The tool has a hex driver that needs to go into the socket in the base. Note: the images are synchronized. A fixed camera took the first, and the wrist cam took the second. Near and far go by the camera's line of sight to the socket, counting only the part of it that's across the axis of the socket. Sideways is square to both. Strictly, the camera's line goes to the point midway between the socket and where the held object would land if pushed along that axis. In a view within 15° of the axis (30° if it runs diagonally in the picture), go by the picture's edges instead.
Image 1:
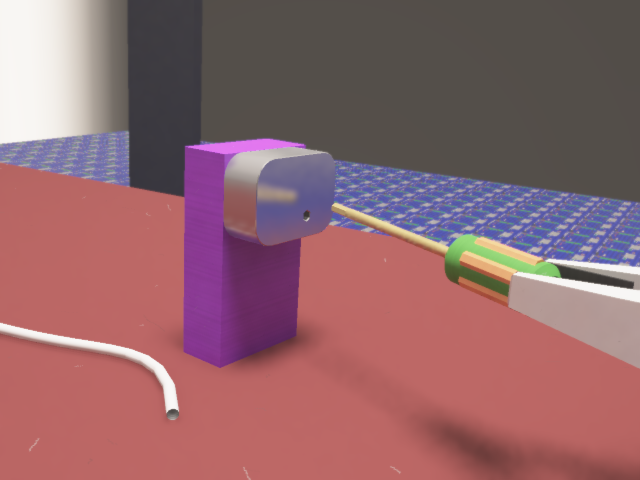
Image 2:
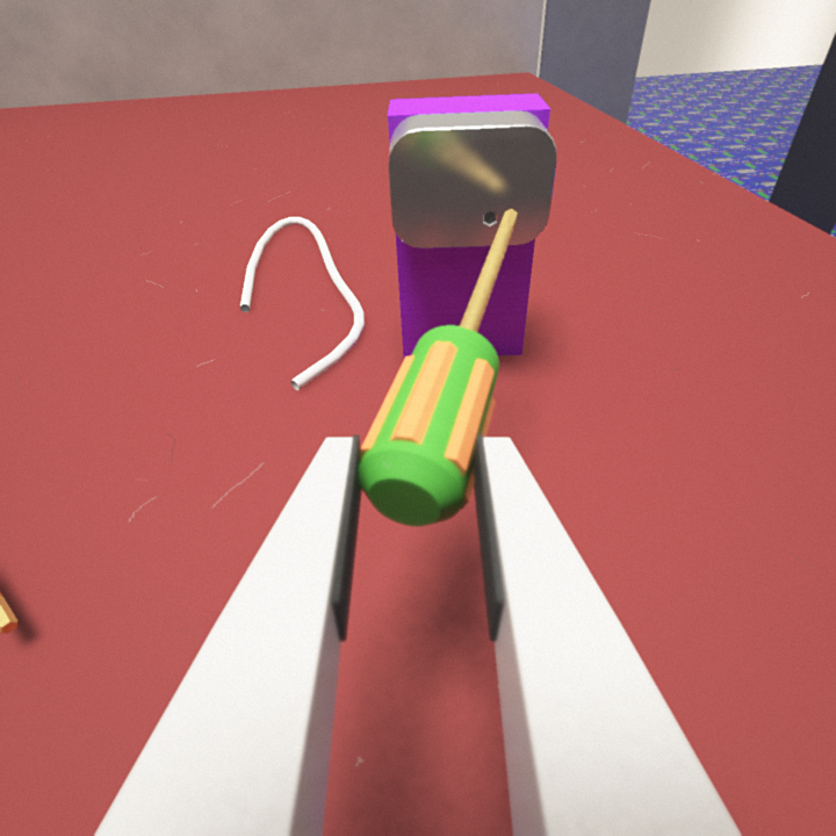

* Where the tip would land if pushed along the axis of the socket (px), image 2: [506, 202]
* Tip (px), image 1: [334, 207]
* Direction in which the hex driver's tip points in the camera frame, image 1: [-0.58, -0.27, 0.77]
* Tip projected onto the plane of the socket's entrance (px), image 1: [314, 202]
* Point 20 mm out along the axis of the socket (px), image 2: [497, 243]
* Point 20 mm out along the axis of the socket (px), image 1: [343, 224]
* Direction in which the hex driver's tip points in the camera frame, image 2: [0.27, -0.67, 0.69]
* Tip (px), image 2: [511, 215]
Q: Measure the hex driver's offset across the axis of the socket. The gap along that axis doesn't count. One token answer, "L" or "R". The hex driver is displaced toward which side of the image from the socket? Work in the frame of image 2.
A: R
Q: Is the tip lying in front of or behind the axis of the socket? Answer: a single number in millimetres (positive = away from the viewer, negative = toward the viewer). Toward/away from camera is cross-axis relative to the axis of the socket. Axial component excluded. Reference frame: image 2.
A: -2.9
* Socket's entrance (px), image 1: [306, 215]
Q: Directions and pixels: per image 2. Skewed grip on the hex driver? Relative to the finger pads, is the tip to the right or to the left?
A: Right
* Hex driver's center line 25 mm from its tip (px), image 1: [371, 222]
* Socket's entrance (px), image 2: [490, 218]
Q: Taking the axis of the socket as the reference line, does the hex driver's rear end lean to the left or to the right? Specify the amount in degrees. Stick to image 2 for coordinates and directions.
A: 15.5° left
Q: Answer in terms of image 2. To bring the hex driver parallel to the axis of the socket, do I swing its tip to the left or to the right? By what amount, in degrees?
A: 15.5° left
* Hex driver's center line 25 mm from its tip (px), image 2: [497, 252]
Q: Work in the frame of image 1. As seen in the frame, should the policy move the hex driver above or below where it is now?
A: Below
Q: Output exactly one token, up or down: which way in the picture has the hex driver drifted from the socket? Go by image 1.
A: up
